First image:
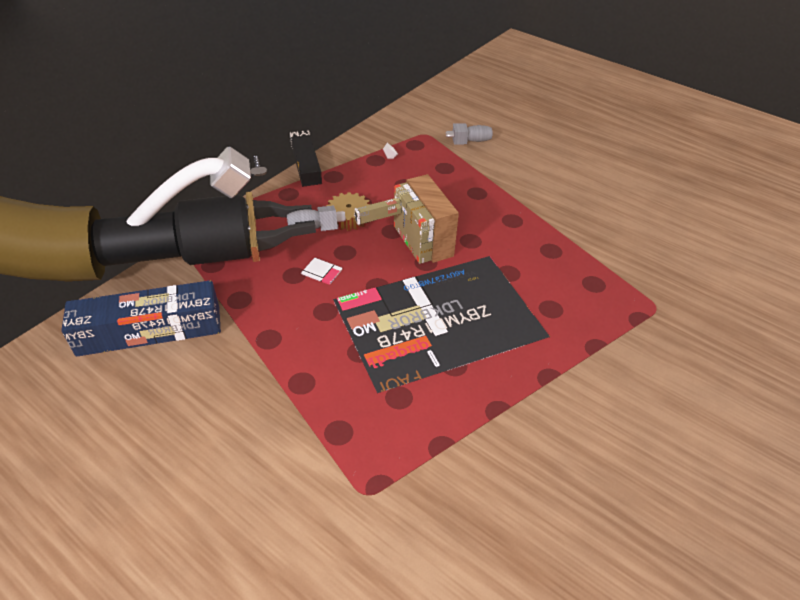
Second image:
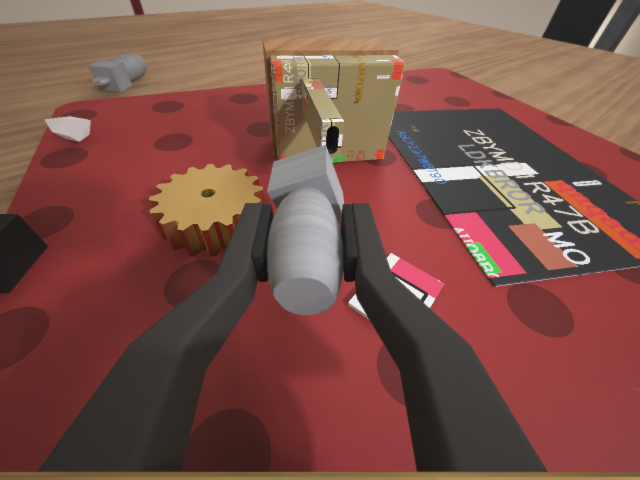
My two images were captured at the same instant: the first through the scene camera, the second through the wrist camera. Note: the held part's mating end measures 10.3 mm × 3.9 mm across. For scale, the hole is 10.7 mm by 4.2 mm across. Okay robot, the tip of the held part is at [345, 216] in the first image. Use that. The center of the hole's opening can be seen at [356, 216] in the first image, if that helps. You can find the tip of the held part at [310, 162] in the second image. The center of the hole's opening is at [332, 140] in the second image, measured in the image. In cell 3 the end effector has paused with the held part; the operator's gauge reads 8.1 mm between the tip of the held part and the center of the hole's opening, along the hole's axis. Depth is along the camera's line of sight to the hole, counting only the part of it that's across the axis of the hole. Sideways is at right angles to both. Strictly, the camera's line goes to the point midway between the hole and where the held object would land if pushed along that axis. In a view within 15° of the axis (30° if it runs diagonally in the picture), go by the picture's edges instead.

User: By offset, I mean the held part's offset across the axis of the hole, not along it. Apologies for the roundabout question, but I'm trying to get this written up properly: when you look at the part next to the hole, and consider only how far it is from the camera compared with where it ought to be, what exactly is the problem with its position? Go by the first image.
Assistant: It's too far from the camera
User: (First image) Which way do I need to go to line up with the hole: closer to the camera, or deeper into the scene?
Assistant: Closer to the camera.
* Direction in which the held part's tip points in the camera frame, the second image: [0.00, -0.72, 0.70]
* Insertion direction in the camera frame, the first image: [0.91, -0.28, 0.29]
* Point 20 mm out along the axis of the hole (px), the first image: [336, 221]
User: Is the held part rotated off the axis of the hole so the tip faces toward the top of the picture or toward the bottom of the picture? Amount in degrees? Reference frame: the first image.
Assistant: 8 degrees down
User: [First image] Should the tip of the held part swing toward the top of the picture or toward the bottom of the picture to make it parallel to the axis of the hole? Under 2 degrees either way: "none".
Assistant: Up
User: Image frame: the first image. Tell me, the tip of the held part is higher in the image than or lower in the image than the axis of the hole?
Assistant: Higher
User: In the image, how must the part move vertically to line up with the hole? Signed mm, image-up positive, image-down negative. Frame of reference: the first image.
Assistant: -3.4 mm
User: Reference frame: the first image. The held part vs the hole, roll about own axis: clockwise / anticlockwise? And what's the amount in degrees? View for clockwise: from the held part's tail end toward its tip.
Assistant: 22 degrees anticlockwise
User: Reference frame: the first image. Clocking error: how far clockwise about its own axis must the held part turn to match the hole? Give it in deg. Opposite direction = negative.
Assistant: 22
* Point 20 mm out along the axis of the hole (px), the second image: [346, 170]
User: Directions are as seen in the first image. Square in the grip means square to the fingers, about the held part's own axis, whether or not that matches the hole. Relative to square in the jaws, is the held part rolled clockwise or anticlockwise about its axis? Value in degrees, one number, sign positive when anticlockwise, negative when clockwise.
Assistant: 19
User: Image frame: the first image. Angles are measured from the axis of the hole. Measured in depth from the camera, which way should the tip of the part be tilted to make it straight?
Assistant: Away from the camera
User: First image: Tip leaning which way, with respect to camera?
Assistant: Toward the camera.
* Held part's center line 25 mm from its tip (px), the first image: [319, 218]
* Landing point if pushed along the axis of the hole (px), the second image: [306, 151]
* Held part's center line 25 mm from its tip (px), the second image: [308, 207]
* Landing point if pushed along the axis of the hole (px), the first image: [352, 214]
